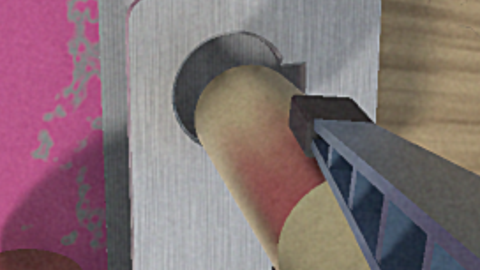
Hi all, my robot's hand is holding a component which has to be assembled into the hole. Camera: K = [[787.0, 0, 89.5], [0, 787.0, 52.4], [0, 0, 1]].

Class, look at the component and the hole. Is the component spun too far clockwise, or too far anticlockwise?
clockwise

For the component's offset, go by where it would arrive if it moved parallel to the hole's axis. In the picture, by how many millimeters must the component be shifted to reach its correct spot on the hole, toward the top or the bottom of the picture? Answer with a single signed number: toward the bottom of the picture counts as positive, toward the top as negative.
-3.8 mm

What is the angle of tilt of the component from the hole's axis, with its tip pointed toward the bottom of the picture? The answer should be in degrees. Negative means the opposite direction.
-0.4

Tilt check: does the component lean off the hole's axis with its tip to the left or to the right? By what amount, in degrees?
7.5° right

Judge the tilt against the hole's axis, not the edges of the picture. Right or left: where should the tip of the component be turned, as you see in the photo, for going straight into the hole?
left

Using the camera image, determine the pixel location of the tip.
(247, 116)

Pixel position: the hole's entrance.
(232, 92)

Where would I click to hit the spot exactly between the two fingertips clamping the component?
(310, 197)

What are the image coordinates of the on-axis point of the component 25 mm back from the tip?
(279, 154)

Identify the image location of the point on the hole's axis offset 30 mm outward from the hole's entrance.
(285, 130)

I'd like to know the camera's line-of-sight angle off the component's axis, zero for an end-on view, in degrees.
23.3

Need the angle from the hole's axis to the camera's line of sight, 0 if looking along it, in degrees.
26.6

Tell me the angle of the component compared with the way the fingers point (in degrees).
7.1

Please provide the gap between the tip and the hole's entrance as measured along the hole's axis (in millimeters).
7.9

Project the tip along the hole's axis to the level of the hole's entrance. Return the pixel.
(234, 107)
